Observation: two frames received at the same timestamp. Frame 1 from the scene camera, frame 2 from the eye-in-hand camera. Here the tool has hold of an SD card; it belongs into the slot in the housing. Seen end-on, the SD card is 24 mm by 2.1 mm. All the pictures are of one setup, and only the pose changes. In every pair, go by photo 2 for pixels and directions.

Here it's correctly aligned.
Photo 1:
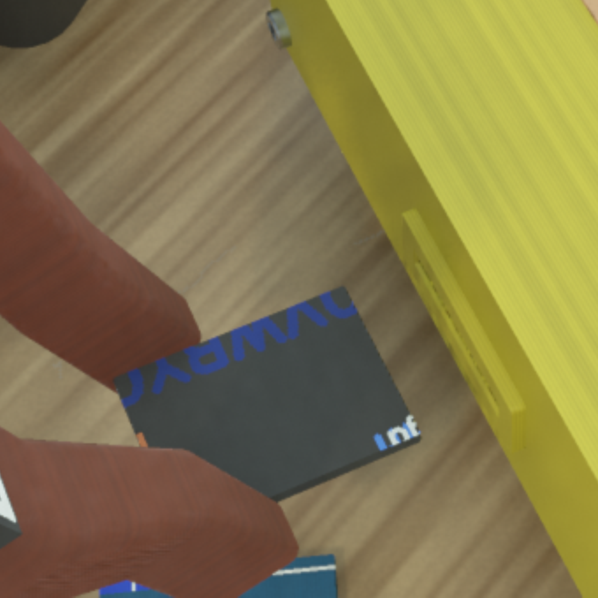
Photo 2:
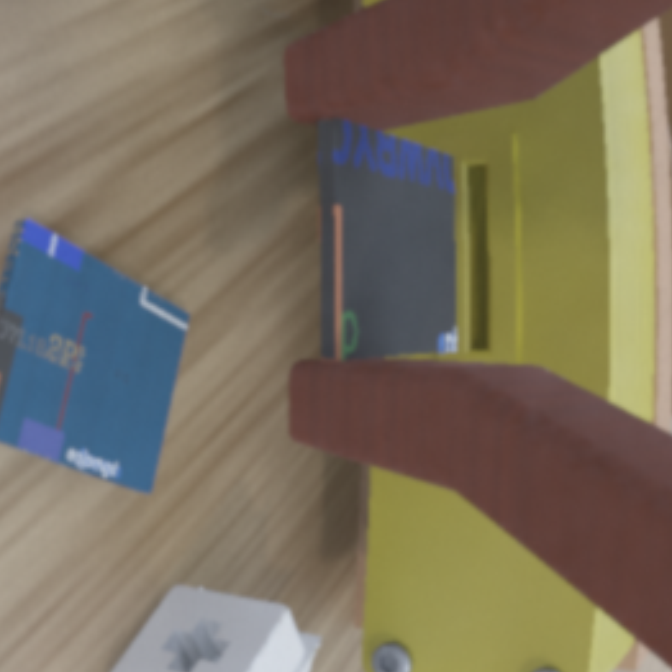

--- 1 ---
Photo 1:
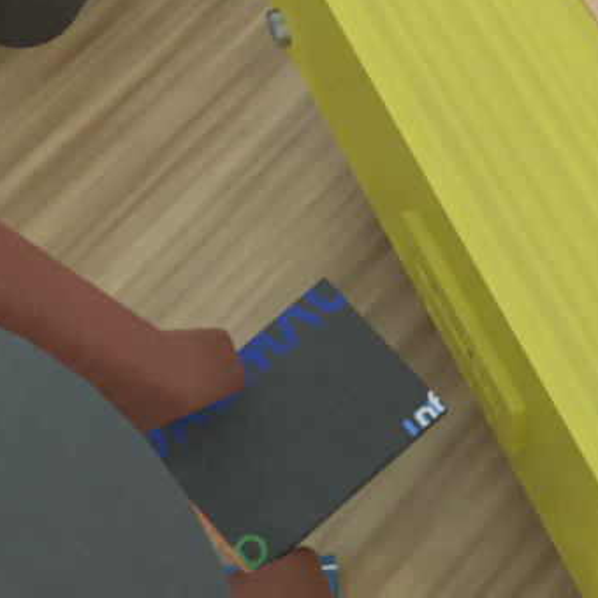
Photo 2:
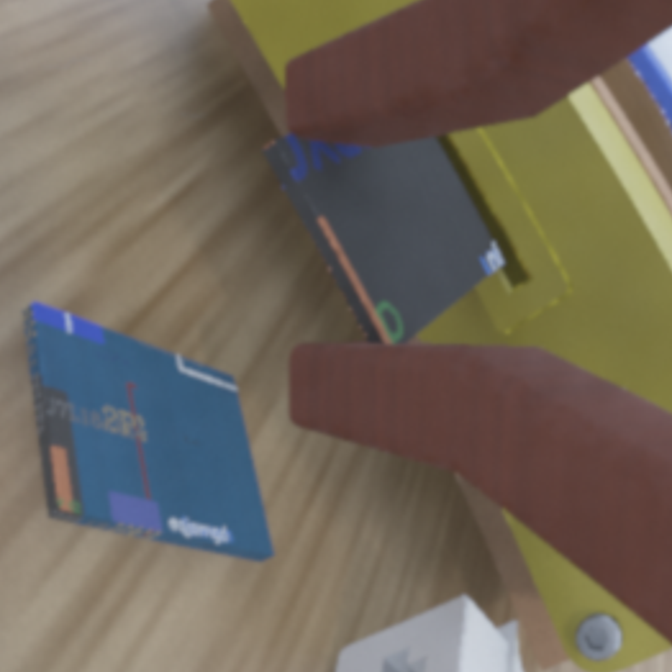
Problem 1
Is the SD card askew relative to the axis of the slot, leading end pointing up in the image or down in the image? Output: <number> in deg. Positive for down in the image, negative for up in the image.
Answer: -19

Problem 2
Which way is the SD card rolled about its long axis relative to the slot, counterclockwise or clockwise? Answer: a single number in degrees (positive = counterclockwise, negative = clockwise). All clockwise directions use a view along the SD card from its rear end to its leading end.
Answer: -7

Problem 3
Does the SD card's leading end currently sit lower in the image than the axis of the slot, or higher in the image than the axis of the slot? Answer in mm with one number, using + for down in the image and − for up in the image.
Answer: -2.0

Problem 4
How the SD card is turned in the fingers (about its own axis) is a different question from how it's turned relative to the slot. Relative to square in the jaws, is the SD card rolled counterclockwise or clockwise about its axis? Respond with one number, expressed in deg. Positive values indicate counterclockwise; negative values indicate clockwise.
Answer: 23

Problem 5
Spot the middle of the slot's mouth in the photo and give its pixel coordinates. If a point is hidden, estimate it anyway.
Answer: (473,202)

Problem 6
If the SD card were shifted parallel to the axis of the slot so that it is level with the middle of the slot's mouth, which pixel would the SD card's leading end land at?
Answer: (476,186)

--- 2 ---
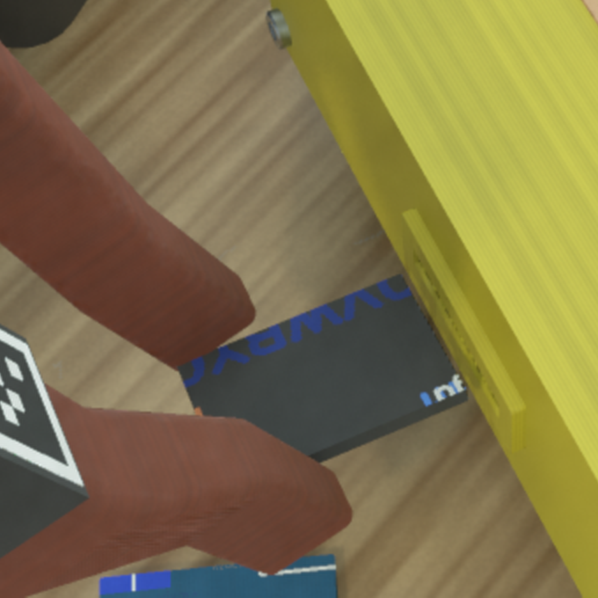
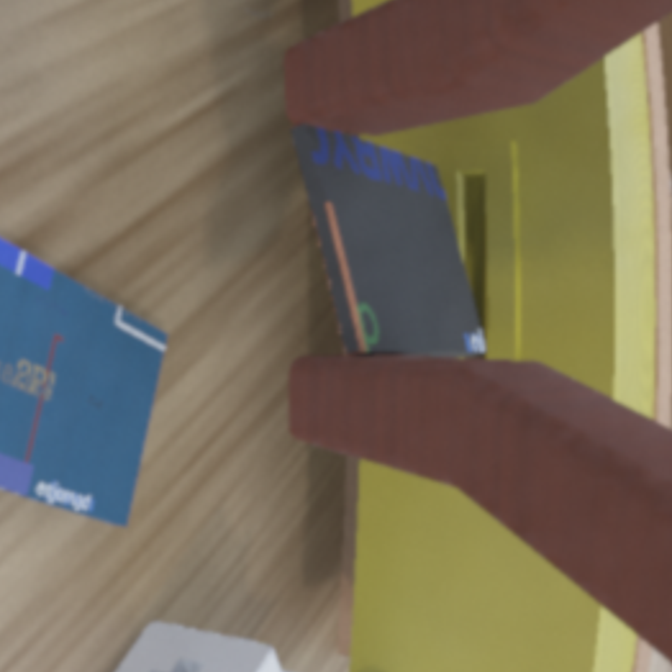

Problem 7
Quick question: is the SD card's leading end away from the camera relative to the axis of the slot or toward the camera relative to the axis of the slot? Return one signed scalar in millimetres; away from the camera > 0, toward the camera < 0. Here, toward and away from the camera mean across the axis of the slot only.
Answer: 1.8

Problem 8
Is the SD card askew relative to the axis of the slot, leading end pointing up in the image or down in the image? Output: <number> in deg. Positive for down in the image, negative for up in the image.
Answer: 1

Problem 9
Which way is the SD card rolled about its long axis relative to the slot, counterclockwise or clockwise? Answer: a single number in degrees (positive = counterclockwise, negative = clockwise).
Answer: 16

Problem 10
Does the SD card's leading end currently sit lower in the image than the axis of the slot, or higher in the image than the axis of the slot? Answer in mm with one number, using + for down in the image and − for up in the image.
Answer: -1.4

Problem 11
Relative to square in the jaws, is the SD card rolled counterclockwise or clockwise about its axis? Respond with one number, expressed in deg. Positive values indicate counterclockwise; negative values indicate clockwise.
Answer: 16

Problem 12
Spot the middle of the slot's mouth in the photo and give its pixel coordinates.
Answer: (473,273)

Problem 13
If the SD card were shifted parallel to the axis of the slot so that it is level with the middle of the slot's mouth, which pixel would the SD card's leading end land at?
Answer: (461,260)
